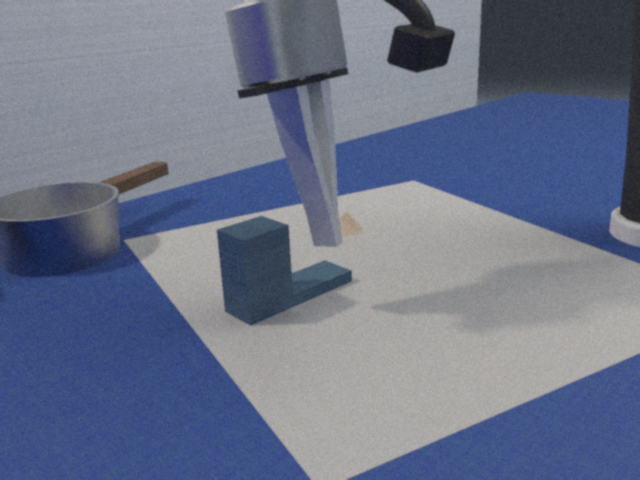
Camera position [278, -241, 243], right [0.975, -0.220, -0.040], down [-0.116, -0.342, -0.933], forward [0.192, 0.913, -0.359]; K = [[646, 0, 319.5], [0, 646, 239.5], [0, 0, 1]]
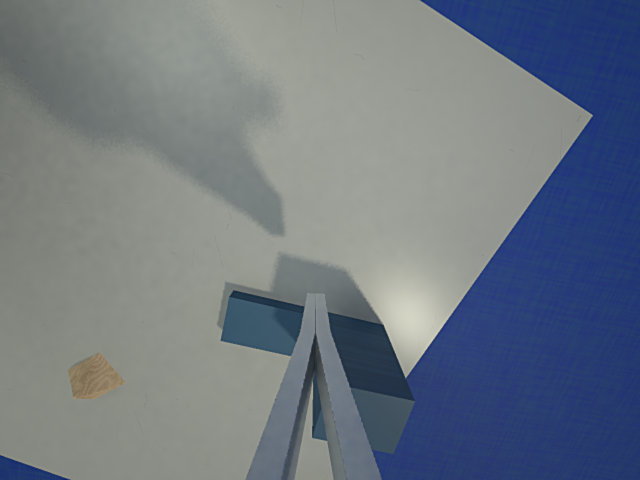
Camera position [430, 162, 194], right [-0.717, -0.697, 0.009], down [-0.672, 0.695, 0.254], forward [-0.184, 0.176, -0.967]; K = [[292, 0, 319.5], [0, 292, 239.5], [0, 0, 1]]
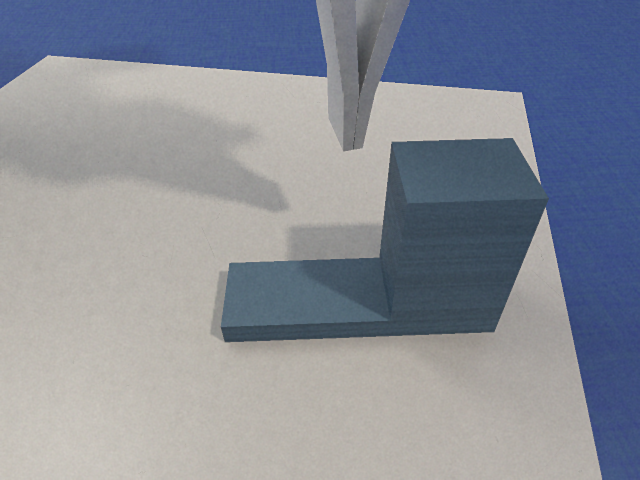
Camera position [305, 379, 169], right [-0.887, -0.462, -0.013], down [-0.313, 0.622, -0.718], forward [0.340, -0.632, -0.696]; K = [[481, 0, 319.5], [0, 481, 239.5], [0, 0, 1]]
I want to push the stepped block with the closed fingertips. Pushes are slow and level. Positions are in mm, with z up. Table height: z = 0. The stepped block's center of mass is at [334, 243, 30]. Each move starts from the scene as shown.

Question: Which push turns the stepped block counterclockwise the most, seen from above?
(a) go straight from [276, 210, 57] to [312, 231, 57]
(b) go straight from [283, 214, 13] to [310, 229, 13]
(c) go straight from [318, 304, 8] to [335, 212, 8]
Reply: (c)

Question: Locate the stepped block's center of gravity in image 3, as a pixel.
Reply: [417, 254]
